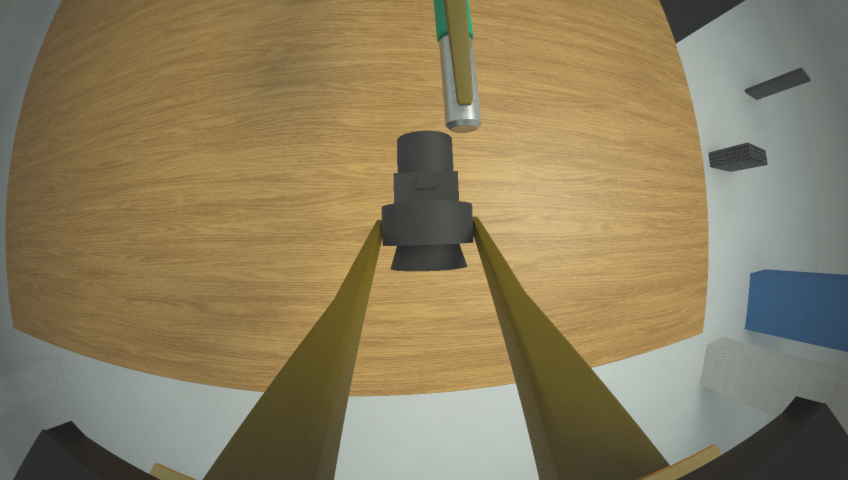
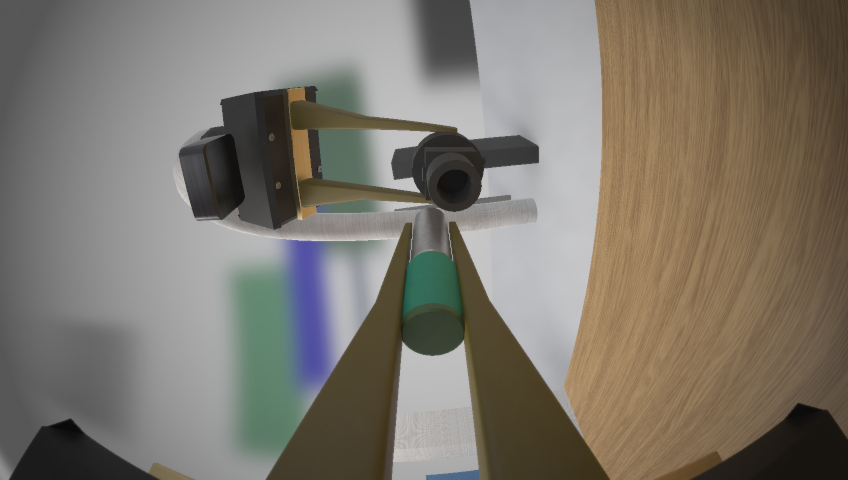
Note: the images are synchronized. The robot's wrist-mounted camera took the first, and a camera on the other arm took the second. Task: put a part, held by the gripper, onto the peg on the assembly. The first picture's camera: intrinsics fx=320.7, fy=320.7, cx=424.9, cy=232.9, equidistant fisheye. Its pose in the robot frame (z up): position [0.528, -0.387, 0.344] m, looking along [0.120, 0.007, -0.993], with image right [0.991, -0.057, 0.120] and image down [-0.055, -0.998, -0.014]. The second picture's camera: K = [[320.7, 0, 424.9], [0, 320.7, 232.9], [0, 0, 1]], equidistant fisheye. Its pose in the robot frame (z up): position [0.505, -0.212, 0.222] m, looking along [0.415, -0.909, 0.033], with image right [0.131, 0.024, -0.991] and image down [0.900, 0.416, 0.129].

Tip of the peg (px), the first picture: (463,129)
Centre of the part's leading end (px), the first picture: (424,139)
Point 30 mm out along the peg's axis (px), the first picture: (469,203)
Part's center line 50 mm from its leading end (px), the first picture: (428,256)
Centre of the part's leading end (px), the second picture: (455,186)
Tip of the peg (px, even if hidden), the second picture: (430,221)
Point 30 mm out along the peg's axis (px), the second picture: (429,199)
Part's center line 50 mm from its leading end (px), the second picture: (444,161)
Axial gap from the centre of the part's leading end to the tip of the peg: 0.6 mm
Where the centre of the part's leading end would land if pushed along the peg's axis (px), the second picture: (455,187)
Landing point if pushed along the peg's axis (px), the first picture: (424,138)
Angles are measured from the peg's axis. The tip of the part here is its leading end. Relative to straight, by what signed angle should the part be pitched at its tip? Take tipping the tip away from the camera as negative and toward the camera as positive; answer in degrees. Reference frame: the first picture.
+2°
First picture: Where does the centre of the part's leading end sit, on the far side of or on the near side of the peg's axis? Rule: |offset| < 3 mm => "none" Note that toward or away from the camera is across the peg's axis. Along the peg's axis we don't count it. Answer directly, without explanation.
Far side
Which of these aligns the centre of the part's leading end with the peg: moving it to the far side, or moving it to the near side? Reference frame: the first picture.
Near side
